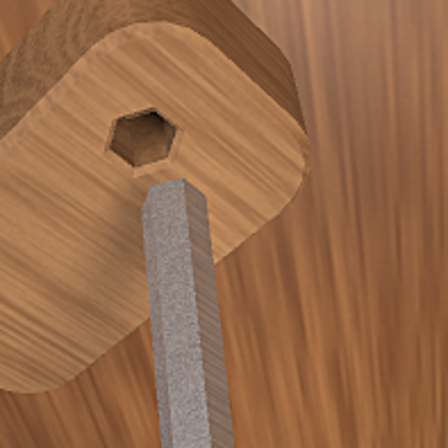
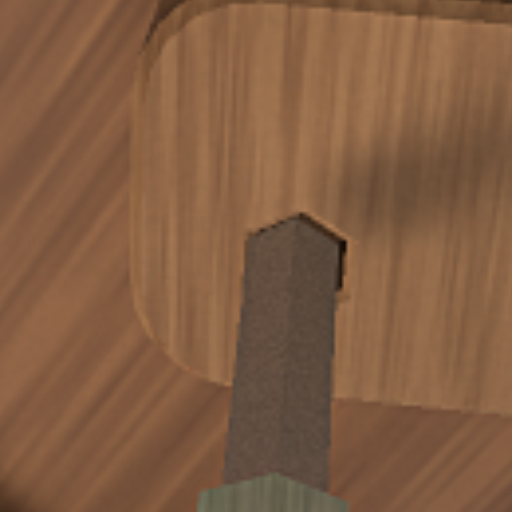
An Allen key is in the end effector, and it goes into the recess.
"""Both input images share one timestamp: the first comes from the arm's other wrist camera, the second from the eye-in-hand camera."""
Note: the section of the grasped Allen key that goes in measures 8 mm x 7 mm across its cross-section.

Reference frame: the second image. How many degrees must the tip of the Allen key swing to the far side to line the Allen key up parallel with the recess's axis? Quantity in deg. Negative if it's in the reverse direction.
-1

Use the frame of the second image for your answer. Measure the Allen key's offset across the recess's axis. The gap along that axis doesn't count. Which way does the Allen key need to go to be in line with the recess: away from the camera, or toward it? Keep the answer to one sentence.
It needs to go away from the camera.

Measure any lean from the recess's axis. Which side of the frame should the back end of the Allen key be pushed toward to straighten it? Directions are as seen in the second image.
Left

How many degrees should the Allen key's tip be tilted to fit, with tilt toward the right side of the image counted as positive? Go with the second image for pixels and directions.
3°
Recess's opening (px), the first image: (143, 143)
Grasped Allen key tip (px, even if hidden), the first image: (173, 200)
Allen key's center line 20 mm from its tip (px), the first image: (186, 331)
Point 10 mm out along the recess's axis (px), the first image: (152, 202)
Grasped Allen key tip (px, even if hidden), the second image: (291, 262)
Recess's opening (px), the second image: (298, 265)
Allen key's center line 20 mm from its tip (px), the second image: (281, 400)
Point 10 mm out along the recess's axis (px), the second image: (287, 327)
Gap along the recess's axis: 7.0 mm
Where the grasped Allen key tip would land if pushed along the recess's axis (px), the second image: (299, 220)
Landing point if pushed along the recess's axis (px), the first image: (167, 160)

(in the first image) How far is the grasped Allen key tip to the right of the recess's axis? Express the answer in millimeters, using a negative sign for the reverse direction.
2.5

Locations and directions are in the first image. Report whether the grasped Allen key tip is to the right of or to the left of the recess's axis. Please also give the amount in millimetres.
2.5 mm right
